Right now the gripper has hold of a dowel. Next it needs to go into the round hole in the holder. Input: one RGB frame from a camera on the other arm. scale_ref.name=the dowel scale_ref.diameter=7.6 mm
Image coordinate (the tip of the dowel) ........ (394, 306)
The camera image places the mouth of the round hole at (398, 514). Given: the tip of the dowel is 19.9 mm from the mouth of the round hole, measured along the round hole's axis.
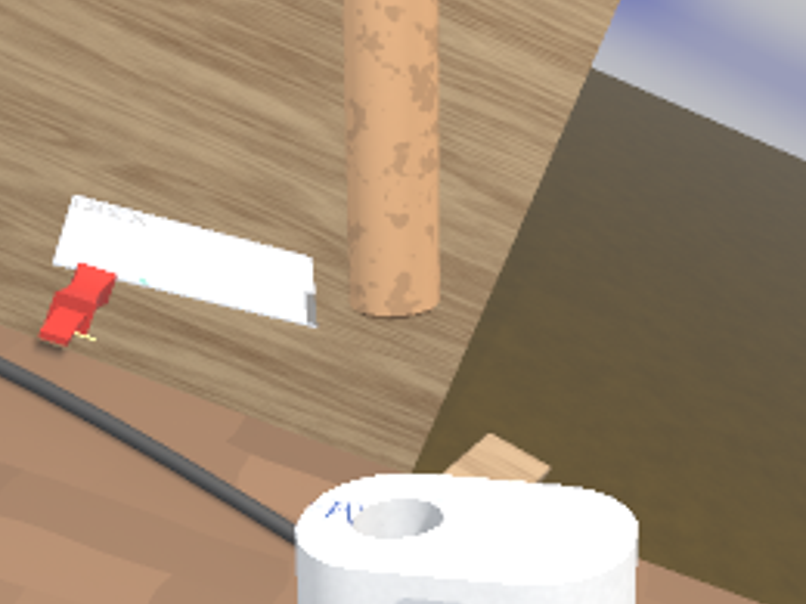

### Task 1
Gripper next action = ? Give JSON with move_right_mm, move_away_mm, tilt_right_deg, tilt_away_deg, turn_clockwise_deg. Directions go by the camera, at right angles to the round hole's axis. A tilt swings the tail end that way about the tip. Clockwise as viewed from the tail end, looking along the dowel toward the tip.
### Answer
{"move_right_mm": 0.0, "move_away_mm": 0.0, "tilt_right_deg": 0, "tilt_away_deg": 0, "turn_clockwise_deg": 0}
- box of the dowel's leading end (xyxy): [356, 294, 433, 319]
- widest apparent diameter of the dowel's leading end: 77 px
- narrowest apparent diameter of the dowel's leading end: 25 px
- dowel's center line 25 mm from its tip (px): (390, 20)
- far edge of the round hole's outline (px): (397, 493)
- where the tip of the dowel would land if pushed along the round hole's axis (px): (398, 514)
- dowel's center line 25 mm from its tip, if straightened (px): (390, 20)
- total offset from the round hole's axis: 0 mm
